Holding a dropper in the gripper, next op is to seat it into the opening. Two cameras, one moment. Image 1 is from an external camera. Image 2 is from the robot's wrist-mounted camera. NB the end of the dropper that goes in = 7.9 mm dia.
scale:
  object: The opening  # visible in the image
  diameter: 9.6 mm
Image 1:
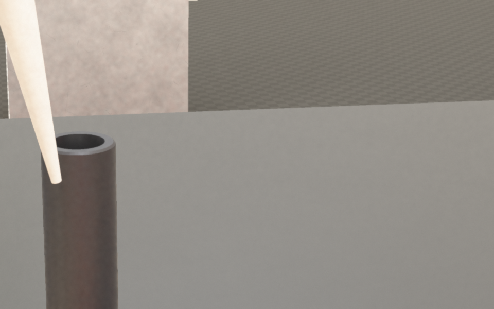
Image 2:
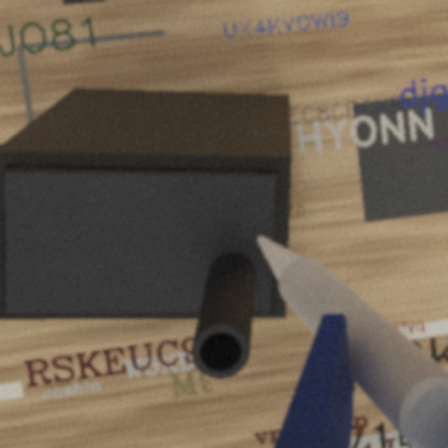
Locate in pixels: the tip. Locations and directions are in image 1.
(56,181)

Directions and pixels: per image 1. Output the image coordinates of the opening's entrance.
(78,141)

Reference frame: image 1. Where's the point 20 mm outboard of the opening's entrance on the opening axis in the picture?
(75,32)

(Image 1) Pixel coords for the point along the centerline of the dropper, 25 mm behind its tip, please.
(21,31)

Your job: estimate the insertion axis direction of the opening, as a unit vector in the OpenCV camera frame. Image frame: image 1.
[-0.02, 0.95, 0.31]

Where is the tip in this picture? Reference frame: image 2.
(260,239)

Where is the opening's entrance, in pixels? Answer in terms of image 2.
(220,351)

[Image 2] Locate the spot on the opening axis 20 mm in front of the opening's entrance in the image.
(215,388)

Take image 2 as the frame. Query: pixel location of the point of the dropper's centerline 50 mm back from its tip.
(309,287)

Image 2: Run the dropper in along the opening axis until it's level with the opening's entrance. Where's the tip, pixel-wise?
(260,235)

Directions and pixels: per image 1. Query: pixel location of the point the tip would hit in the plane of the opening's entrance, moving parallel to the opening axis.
(57,197)

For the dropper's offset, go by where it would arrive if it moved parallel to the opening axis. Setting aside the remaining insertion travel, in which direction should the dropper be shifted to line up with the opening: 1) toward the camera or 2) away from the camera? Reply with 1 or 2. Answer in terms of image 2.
2

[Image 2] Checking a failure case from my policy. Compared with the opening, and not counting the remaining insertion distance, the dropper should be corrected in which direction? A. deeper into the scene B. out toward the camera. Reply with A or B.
A

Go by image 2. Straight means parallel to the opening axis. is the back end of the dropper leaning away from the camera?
no

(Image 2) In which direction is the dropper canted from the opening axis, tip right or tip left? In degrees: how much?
Left, 11 degrees

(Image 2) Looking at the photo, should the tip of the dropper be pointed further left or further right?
It should be pointed further right.

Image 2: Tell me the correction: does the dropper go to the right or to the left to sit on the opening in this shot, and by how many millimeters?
To the left, 6.1 millimeters
